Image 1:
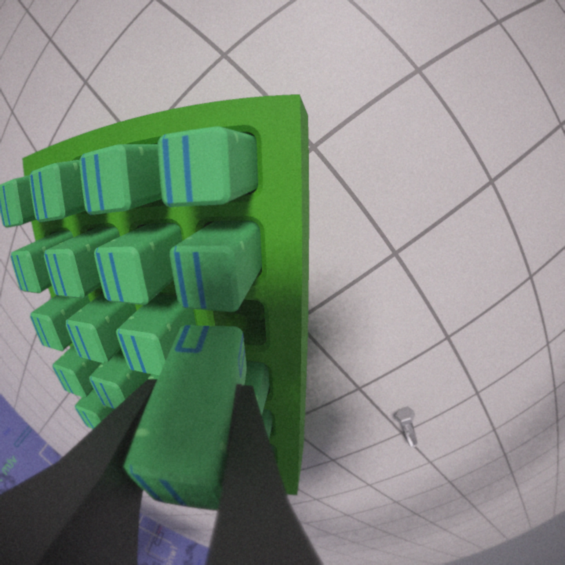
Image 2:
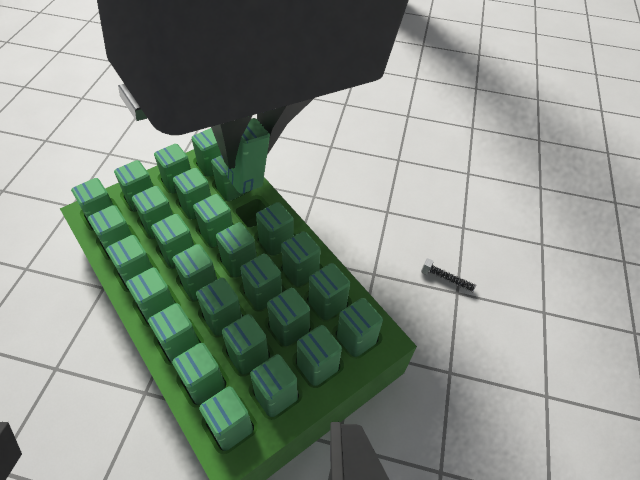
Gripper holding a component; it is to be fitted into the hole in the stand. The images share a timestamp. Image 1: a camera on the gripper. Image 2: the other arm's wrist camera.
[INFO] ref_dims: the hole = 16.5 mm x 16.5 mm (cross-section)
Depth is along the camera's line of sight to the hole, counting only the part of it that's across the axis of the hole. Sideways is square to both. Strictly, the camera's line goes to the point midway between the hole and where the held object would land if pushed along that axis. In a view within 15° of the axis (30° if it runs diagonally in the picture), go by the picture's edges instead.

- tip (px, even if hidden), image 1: (214, 348)
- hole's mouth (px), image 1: (237, 325)
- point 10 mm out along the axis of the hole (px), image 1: (228, 344)
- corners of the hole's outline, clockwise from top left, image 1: (209, 300), (262, 303), (265, 349), (216, 344)
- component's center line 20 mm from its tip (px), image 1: (196, 415)
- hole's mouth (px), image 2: (253, 211)
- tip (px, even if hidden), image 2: (245, 181)
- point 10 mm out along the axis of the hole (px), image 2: (251, 199)
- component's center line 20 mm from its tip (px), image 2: (247, 154)
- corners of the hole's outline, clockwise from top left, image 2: (233, 208), (257, 195), (273, 213), (248, 227)
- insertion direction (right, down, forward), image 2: [-0.03, 0.59, 0.81]
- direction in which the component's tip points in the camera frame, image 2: [-0.19, 0.59, 0.78]
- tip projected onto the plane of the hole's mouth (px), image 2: (248, 204)
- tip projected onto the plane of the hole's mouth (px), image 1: (236, 309)
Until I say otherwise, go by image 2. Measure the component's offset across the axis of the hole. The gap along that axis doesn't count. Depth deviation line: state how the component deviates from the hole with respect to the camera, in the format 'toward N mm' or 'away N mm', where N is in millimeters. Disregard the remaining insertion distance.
away 5 mm
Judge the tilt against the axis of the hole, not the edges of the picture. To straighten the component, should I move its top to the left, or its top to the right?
Top to the left
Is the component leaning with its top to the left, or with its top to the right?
Top to the right
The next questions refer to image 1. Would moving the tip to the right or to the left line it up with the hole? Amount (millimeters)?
3 mm right
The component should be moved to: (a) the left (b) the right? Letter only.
b
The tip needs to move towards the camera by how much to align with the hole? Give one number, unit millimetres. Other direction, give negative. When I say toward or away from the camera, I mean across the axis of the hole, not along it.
-5
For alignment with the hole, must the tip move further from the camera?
yes
